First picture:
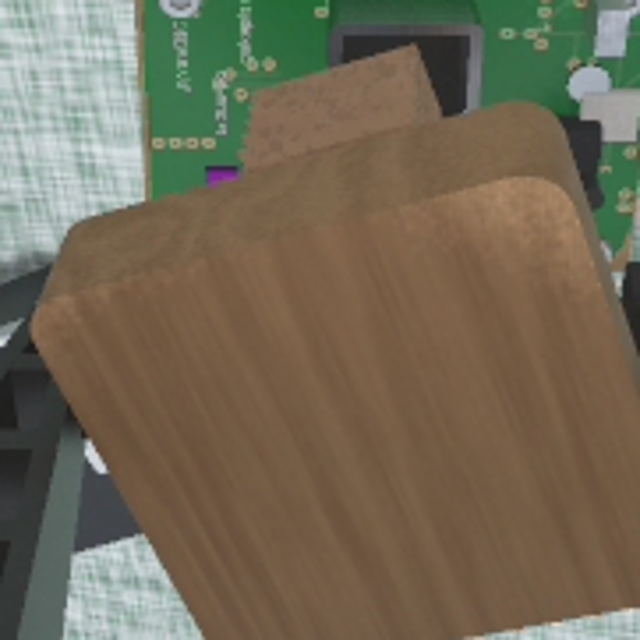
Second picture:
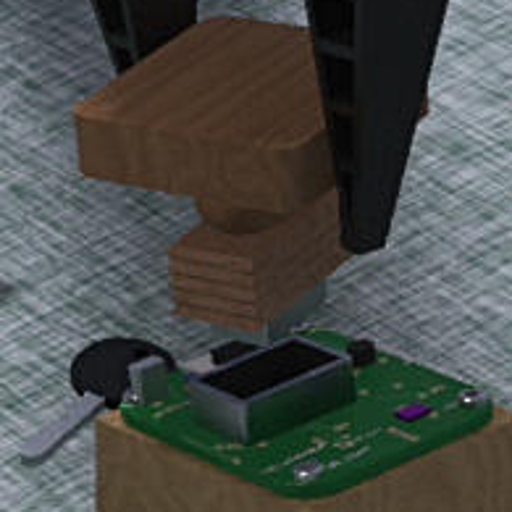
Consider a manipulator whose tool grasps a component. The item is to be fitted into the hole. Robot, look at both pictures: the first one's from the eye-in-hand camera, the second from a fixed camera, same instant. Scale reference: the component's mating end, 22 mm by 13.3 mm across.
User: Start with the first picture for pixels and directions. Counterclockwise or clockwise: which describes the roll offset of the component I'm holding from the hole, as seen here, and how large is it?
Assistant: Counterclockwise, 21°.

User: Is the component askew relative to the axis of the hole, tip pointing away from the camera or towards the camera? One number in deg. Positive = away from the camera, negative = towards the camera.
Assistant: +1

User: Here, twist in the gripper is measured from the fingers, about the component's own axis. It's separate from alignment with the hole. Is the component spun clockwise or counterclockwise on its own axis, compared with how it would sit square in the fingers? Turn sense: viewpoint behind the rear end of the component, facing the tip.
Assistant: Counterclockwise

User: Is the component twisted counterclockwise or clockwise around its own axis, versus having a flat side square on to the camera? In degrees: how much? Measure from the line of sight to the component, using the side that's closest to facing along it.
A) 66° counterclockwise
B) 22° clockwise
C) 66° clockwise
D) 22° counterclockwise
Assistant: D

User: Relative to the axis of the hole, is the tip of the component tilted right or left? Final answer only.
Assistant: Right

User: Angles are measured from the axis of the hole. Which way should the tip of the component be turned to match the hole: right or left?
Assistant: Left
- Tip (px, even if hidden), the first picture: (390, 168)
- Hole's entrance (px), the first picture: (402, 120)
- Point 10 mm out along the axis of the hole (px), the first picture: (408, 160)
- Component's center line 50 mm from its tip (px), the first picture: (373, 445)
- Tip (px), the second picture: (270, 319)
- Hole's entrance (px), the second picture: (269, 369)
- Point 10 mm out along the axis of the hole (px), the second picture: (262, 323)
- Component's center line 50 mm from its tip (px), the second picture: (250, 87)
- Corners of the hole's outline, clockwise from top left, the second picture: (195, 380), (294, 338), (343, 357), (243, 400)
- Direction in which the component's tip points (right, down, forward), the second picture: [0.12, 0.84, 0.52]
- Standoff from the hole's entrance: 11.3 mm
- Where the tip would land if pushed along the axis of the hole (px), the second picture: (277, 371)
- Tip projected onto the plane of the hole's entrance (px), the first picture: (385, 122)
